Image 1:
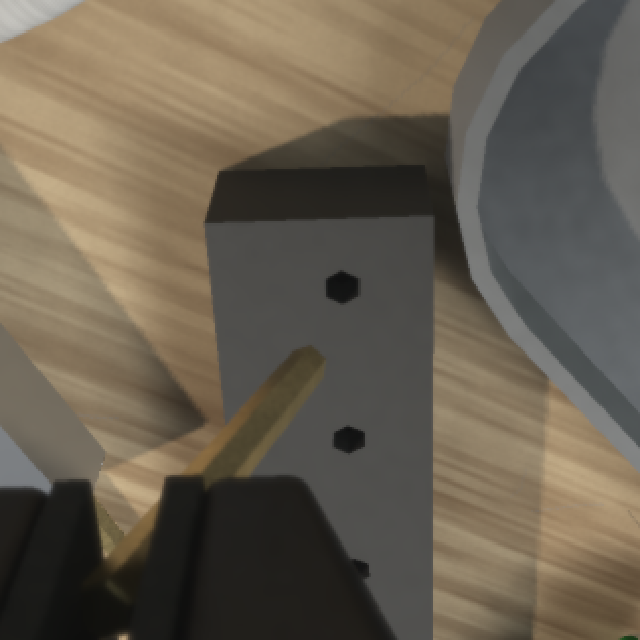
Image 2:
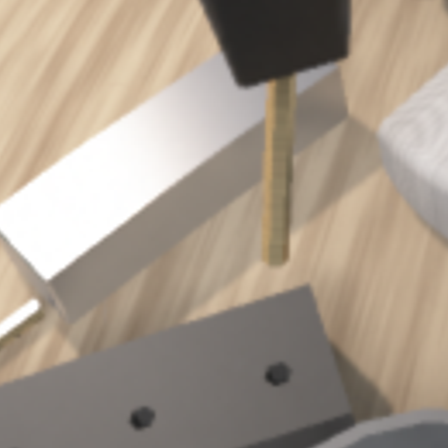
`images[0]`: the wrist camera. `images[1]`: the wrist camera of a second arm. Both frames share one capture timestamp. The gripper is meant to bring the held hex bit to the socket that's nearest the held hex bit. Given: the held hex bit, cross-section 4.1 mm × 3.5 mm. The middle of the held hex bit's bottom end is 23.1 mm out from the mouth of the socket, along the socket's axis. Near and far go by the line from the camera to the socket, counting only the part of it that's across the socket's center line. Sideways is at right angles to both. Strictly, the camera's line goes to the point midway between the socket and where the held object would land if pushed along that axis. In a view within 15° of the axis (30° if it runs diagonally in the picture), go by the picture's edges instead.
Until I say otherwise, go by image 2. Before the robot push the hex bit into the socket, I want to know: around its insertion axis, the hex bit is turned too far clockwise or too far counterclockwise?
Too far clockwise

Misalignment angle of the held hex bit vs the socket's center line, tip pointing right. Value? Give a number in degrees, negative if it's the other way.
-16.3

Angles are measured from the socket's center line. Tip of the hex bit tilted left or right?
Left

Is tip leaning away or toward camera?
toward

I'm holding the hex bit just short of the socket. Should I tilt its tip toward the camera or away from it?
Away from the camera.

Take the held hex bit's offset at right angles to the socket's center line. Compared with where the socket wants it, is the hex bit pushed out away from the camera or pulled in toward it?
Pushed out
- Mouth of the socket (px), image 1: [342, 287]
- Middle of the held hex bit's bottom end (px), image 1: [308, 363]
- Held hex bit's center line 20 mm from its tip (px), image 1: [241, 445]
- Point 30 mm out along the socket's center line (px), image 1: [341, 448]
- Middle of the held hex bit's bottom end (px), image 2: [275, 261]
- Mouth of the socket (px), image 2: [278, 374]
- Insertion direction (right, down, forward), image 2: [0.06, 0.55, 0.84]
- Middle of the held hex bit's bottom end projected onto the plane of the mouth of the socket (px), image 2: [304, 349]
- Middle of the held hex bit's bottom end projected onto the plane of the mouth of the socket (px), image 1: [315, 251]

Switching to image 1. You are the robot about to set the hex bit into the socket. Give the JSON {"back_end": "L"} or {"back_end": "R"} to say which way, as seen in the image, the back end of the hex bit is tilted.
{"back_end": "L"}

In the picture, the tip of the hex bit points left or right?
right
